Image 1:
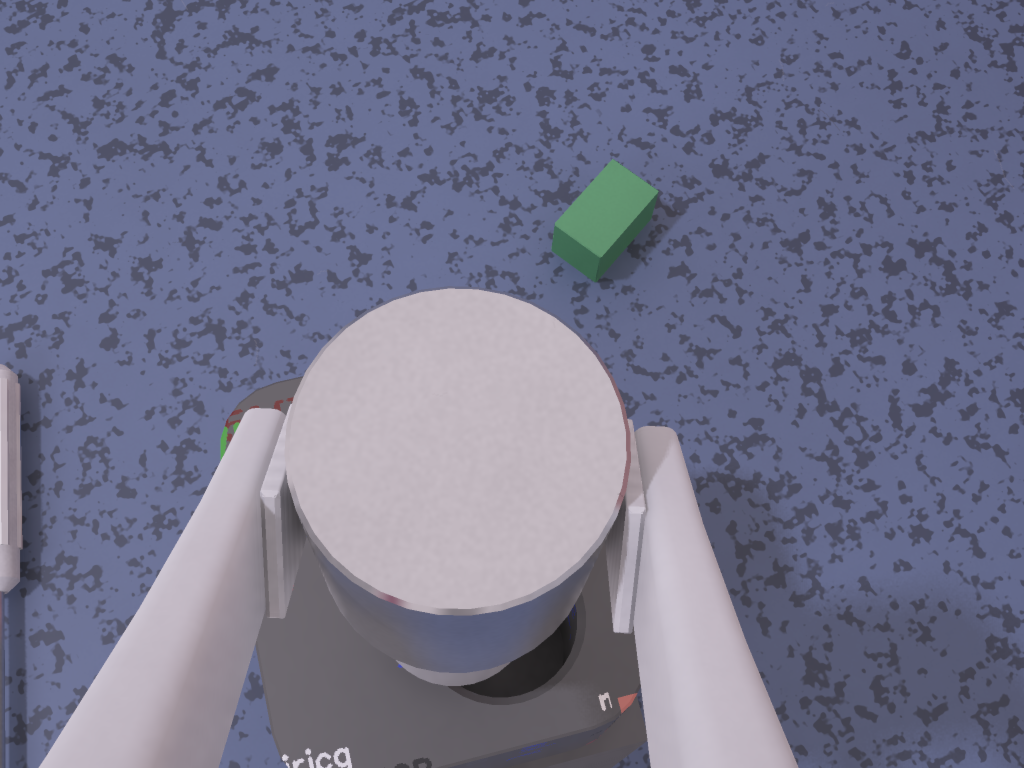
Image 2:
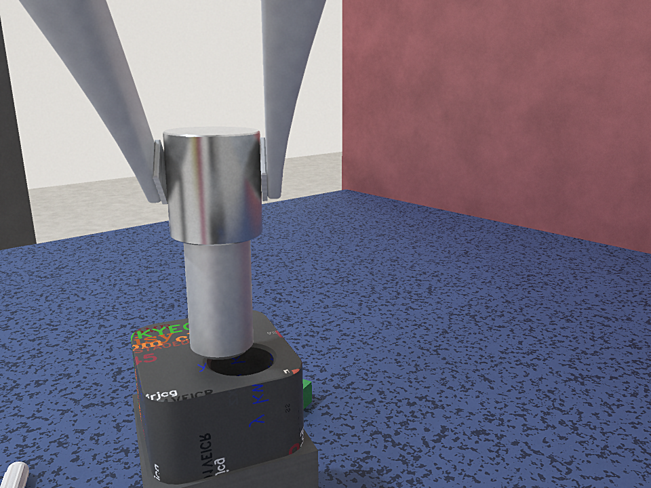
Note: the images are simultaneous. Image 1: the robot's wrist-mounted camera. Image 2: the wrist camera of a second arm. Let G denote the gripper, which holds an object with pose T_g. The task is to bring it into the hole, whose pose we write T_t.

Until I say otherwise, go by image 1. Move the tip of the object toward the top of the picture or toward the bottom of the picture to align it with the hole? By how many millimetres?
0.4 mm down
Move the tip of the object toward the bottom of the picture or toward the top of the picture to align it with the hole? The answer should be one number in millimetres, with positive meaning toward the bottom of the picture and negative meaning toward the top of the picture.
0.4
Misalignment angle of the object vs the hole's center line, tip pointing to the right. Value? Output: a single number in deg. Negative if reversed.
-1
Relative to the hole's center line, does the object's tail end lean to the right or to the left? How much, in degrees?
1 deg right
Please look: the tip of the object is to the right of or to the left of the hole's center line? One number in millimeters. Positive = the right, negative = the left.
-7.3
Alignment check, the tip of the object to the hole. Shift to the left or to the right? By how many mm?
7.3 mm right
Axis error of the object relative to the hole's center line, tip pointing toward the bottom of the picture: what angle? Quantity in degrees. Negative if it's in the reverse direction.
0
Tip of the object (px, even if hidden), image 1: (454, 608)
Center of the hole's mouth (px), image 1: (500, 617)
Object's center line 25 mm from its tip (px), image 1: (455, 573)
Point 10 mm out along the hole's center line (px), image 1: (502, 605)
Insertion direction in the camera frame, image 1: [-0.03, 0.36, 0.93]
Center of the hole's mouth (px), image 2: (242, 358)
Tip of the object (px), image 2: (222, 347)
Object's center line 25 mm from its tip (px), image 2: (219, 286)
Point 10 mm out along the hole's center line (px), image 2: (240, 334)
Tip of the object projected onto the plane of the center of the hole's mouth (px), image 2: (223, 359)
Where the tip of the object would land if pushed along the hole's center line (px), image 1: (454, 615)
